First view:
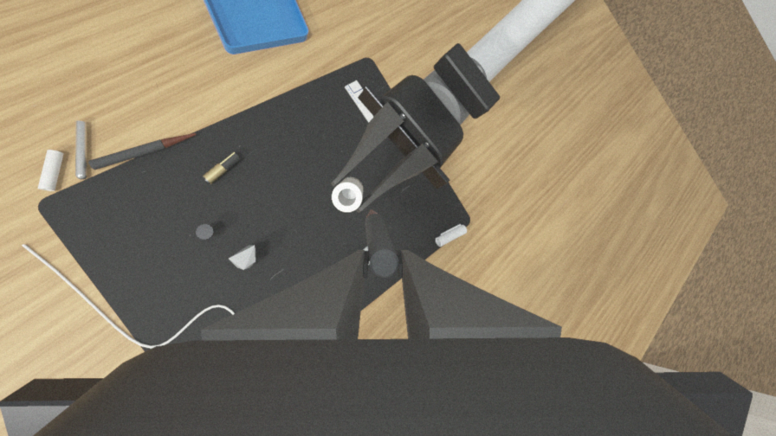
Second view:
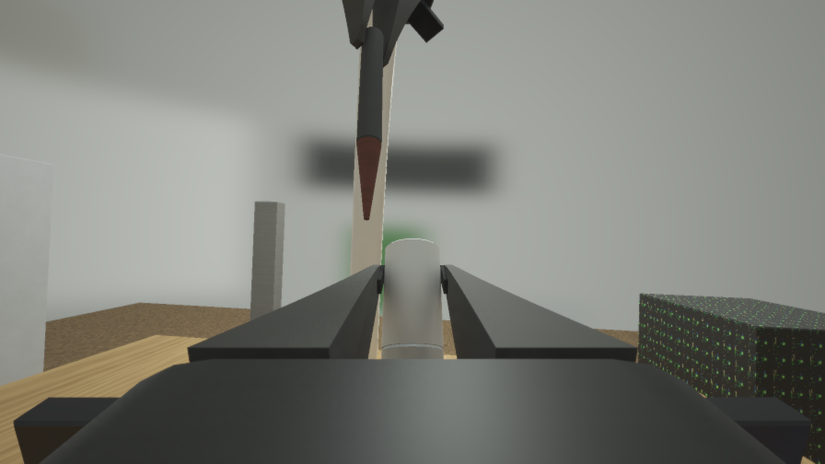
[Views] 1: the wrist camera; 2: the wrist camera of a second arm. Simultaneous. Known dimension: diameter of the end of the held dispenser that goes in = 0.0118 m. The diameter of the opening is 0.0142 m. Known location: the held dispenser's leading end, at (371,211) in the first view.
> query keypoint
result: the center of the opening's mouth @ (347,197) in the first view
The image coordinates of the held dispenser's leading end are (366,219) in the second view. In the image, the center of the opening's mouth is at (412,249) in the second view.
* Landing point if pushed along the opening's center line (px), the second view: (364,241)
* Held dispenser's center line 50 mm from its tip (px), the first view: (375,226)
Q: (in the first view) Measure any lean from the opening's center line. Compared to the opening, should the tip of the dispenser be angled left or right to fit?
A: Right.
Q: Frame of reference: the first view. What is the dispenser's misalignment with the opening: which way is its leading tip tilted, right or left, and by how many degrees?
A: Left, 2 degrees
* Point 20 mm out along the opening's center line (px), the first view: (345,201)
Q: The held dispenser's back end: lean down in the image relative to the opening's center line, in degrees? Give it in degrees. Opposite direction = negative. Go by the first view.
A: 0
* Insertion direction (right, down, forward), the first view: [-0.05, -0.20, 0.98]
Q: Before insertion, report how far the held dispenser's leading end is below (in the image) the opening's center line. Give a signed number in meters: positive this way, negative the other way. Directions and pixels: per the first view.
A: 0.0090
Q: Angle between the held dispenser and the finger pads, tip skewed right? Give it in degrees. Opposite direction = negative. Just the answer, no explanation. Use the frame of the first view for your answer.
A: -4
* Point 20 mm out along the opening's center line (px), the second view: (412,209)
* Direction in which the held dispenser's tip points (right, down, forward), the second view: [0.03, 0.90, -0.43]
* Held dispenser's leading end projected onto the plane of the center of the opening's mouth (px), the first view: (371,208)
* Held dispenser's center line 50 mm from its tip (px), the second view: (369,126)
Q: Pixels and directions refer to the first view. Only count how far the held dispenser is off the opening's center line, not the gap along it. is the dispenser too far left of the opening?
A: no
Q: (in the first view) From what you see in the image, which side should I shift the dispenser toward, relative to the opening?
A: The left
